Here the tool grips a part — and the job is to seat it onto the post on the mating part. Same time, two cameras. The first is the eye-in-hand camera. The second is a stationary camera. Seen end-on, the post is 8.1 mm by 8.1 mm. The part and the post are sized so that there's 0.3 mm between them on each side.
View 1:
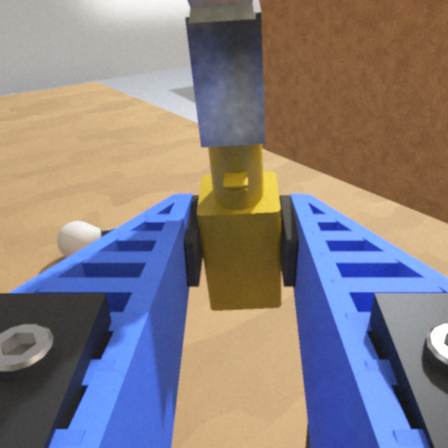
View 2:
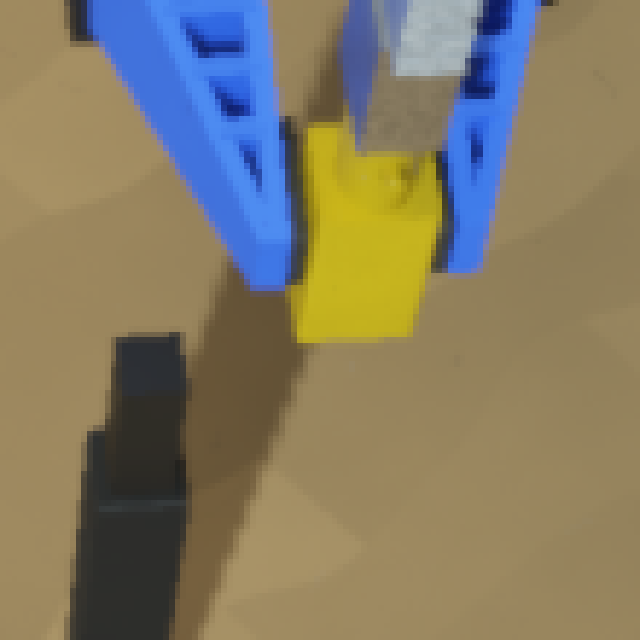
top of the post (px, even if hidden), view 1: [348, 324]
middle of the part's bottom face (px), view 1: [245, 285]
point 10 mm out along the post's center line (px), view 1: [352, 288]
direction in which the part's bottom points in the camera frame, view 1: [0.06, 0.81, 0.59]
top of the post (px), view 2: [151, 363]
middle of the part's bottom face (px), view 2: [347, 293]
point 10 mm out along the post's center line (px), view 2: [157, 320]
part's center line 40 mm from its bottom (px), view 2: [397, 70]
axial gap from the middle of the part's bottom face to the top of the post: 11.7 mm
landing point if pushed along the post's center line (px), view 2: [336, 344]
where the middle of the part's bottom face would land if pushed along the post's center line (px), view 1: [246, 328]
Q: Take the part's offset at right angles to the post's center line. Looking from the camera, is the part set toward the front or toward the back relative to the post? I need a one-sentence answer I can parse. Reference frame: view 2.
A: It is set toward the back.
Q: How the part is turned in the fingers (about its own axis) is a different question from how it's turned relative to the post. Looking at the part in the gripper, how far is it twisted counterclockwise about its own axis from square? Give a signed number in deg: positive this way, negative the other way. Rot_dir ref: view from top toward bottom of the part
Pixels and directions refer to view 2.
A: 0
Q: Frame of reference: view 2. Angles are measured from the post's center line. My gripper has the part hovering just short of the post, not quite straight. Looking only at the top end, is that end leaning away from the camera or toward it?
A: Away from the camera.
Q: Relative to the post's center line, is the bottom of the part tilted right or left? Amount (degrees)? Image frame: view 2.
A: left, 1°
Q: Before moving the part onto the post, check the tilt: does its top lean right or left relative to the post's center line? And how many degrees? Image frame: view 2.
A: right, 1°
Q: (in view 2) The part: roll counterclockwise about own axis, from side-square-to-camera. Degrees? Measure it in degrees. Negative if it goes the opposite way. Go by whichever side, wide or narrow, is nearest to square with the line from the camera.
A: 18
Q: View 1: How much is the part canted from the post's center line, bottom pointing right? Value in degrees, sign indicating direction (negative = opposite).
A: 2
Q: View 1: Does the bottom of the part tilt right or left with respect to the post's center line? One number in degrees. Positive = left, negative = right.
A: -2
